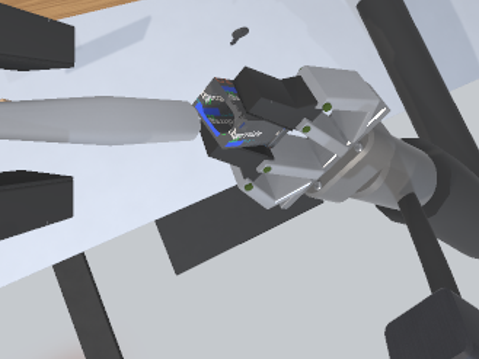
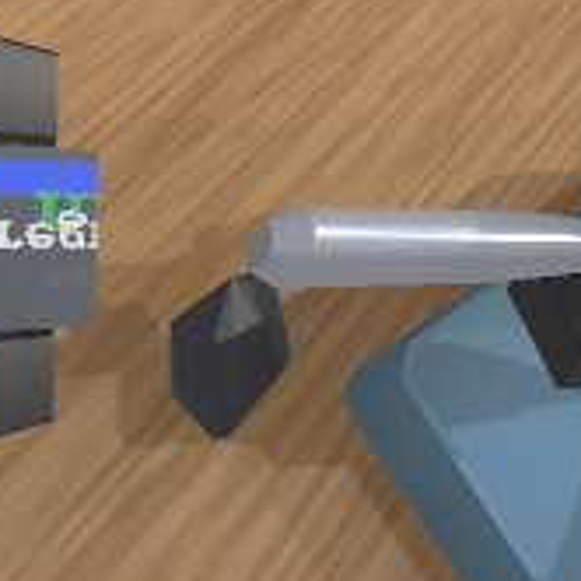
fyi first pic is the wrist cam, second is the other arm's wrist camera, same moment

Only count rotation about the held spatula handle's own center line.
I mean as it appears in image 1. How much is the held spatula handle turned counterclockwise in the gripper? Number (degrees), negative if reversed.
20
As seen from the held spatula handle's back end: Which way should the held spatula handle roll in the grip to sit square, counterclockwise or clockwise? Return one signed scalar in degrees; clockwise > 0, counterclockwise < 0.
20
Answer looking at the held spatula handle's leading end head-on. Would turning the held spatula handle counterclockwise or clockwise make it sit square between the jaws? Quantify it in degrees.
20 degrees counterclockwise
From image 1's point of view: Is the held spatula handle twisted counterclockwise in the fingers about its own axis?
yes
